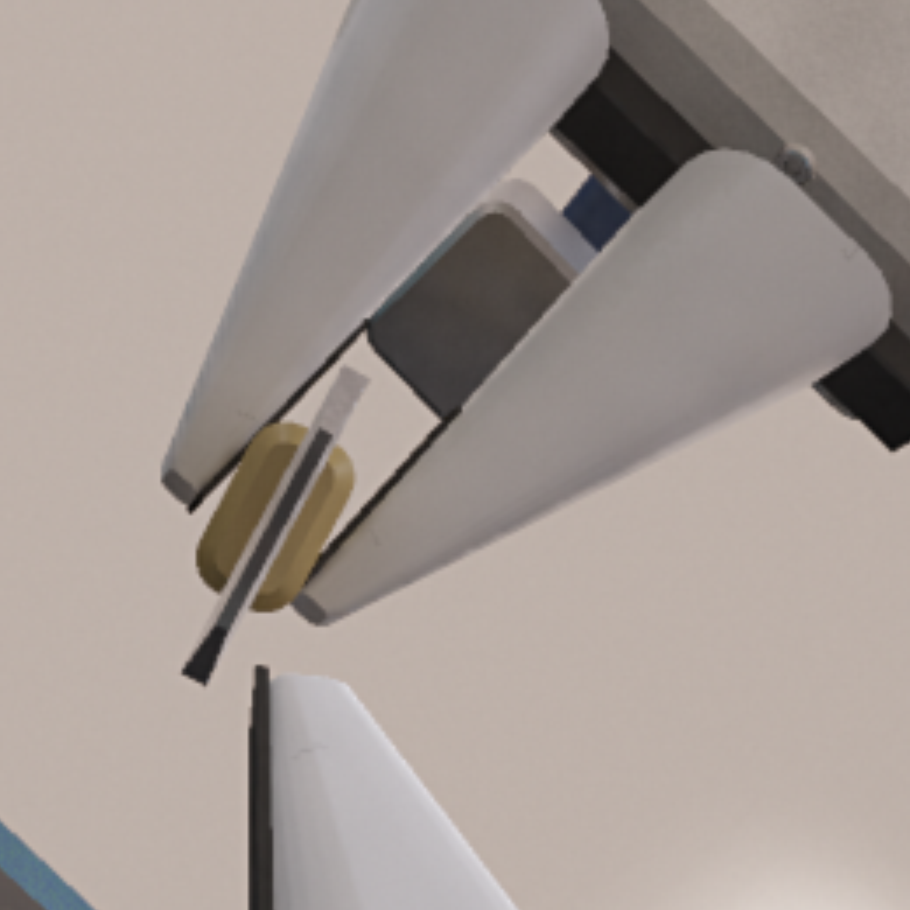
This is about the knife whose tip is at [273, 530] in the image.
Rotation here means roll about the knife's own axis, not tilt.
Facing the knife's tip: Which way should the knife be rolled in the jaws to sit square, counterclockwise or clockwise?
Clockwise
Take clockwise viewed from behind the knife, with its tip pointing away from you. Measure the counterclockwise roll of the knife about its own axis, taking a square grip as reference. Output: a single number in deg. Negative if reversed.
-15
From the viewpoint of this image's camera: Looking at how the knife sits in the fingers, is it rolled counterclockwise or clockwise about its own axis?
Counterclockwise
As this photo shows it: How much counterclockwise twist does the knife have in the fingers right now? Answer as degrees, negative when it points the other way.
15
